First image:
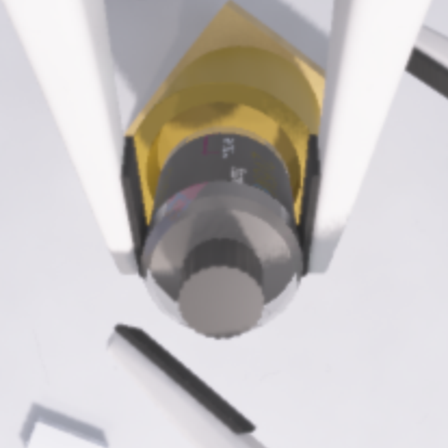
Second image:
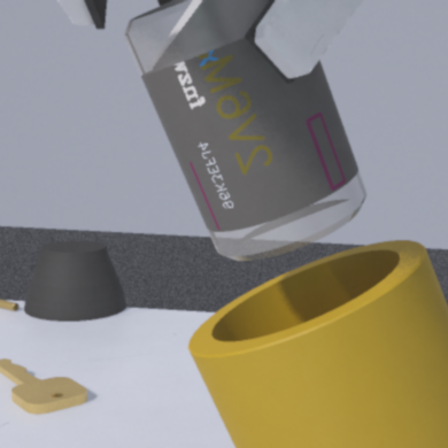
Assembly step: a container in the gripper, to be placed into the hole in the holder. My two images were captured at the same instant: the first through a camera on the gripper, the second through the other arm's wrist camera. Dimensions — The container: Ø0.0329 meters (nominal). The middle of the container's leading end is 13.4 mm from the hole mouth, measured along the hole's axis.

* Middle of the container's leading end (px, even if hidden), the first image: (224, 183)
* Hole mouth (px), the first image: (222, 175)
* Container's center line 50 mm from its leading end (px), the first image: (221, 276)
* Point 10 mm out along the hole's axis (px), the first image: (218, 188)
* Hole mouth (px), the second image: (304, 293)
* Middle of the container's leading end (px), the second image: (294, 228)
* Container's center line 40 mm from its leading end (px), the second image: (219, 38)
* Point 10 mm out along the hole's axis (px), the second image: (286, 250)
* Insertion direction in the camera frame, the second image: [0.38, 0.89, 0.24]
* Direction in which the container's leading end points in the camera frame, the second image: [0.35, 0.88, 0.33]
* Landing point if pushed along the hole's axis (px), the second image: (319, 287)
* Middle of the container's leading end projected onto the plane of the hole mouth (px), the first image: (229, 166)

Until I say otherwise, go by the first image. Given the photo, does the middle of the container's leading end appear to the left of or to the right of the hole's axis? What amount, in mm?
Right, 1 mm

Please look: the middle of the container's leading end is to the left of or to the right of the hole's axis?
Right

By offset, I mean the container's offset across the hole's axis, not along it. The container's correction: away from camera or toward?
Away from the camera.

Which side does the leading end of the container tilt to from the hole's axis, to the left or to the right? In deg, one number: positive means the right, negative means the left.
-6

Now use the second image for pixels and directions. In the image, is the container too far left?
No

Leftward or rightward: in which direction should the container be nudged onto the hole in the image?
Leftward
